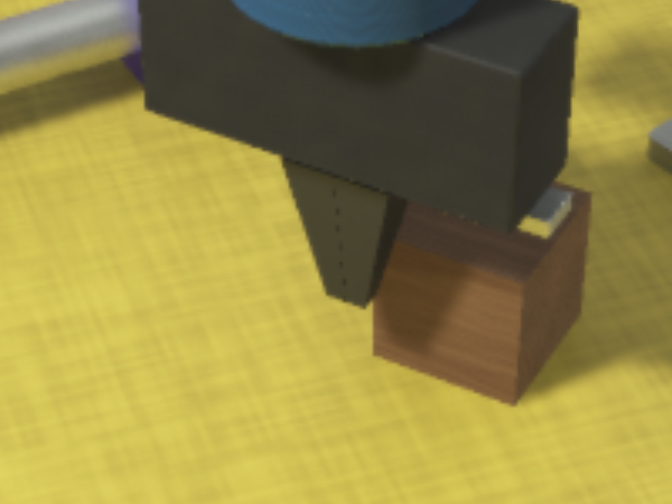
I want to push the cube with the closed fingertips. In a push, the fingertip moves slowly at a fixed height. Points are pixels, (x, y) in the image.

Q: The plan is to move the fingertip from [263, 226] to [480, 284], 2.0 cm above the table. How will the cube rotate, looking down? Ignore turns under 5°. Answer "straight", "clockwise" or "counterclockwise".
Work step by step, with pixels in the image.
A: In the image, it goes mostly right.
The center of mass is at [481, 275]. Projected to the push's height, it's at [480, 284].
The push's line passes through the center of mass.
Pushing right, through the center of mass, slides it with almost no turn.
Answer: straight
